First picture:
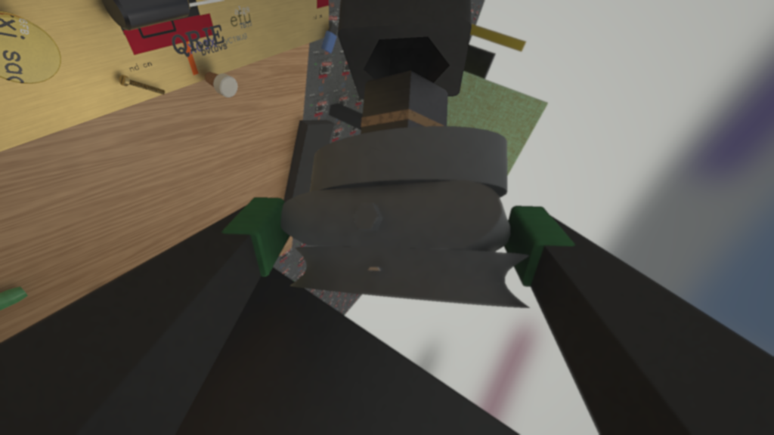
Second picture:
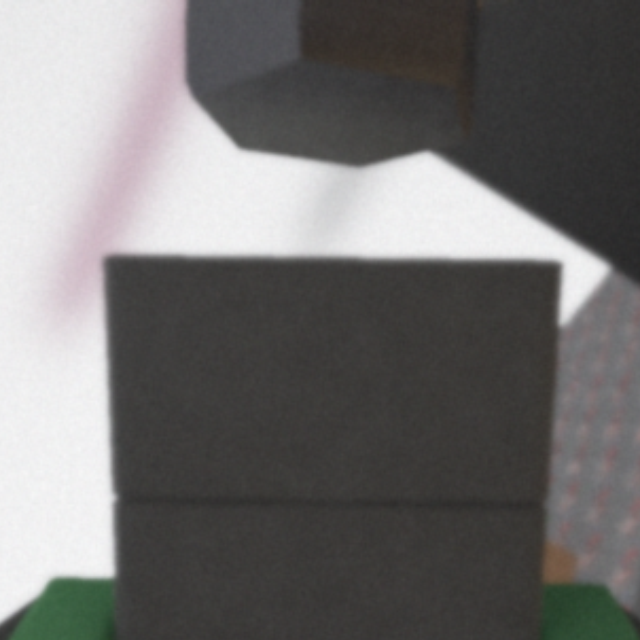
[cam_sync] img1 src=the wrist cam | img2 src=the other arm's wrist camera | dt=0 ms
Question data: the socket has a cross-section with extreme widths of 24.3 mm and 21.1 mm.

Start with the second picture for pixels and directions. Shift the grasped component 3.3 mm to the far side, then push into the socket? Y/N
No. Turn the grasped component 17.8 deg clockwise, as seen from its rear end. Then make that move, and push it straight in.
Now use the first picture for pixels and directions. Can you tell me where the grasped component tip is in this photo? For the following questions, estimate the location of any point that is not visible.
[403, 98]
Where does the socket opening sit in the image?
[405, 67]
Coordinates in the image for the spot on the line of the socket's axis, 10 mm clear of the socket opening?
[404, 99]
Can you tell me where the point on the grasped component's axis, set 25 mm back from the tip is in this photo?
[397, 190]
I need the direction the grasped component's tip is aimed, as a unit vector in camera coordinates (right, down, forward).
[0.07, -0.98, 0.20]
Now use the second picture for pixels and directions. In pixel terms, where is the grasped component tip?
[334, 122]
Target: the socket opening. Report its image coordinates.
[332, 291]
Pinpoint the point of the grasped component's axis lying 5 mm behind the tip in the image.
[337, 51]
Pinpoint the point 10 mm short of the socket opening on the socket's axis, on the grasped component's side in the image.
[334, 162]
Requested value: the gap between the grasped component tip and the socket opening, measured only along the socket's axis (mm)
11.9
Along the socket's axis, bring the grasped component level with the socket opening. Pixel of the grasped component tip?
[332, 284]
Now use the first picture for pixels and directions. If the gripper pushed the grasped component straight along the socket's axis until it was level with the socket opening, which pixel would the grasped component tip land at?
[405, 59]
